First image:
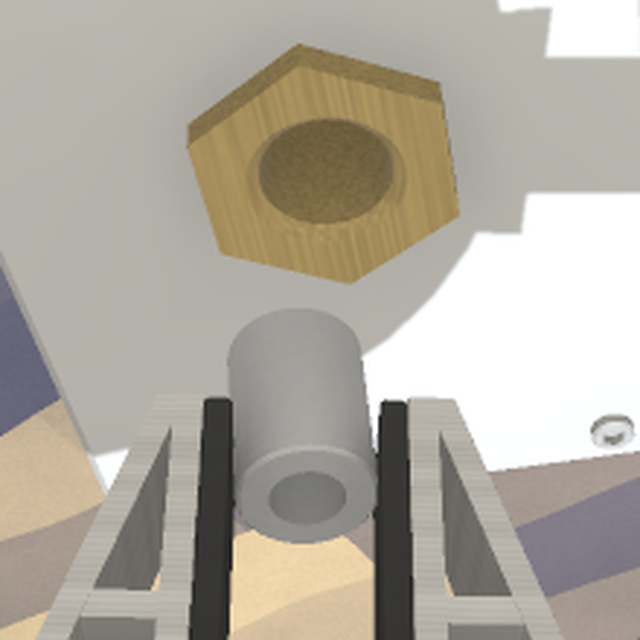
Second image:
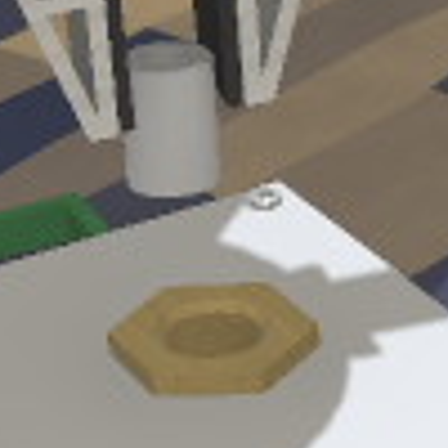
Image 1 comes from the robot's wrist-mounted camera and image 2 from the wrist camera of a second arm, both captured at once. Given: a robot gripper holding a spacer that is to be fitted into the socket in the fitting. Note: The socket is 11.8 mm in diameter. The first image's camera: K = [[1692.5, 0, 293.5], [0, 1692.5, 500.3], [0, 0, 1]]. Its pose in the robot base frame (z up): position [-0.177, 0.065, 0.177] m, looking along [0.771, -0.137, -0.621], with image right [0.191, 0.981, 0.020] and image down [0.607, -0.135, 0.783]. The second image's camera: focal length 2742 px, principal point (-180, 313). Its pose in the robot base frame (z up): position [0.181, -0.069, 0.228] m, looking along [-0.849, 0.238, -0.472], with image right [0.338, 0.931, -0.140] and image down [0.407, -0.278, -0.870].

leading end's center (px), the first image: (294, 359)

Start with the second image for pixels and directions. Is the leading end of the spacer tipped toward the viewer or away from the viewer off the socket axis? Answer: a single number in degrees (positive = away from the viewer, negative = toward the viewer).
-5

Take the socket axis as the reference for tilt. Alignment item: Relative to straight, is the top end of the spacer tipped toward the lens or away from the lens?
The top end is tipped 5° away from the lens.
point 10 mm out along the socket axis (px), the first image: (330, 262)
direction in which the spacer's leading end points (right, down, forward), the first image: [-0.06, -0.73, 0.68]
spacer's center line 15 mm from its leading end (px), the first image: (307, 497)
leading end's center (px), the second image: (173, 179)
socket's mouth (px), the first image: (326, 182)
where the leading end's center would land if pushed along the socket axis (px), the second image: (186, 334)
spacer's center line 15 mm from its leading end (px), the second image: (165, 56)
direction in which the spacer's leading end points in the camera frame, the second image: [0.11, 0.91, 0.40]
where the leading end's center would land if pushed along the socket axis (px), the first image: (289, 185)
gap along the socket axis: 20.6 mm
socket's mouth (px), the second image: (212, 328)
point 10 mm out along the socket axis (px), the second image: (205, 254)

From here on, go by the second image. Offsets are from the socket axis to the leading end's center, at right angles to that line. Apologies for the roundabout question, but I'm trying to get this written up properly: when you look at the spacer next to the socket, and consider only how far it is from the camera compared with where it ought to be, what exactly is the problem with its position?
It's too close to the camera

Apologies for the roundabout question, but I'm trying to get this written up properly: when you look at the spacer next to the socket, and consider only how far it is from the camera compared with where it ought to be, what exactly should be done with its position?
Move it farther from the camera
